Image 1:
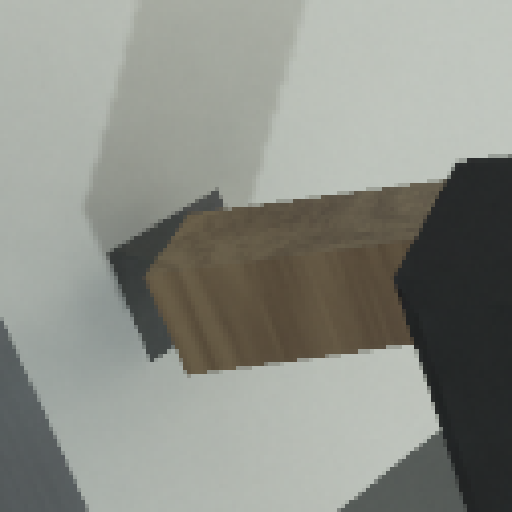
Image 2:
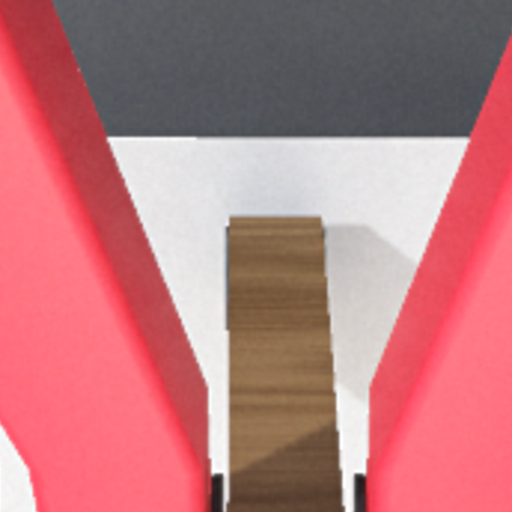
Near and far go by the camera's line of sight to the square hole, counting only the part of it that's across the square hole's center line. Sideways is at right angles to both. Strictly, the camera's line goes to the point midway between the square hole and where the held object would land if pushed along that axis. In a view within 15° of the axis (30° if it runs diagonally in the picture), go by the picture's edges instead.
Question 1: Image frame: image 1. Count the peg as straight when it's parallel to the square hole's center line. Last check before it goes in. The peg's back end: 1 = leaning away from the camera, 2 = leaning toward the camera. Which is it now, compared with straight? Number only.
1
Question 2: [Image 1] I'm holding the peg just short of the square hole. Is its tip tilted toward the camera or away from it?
Toward the camera.
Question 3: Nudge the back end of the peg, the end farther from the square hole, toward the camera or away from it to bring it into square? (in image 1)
Toward the camera
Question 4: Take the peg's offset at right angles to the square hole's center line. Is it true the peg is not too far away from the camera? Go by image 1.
Yes
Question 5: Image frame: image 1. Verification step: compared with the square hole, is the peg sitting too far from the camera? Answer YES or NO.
NO
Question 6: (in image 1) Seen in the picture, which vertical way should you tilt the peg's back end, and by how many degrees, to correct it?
Down, 25°
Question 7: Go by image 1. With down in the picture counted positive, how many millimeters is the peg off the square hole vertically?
1.4 mm
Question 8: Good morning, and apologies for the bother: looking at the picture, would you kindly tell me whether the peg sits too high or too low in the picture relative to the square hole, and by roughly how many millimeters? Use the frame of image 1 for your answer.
Too low, by 1.4 mm
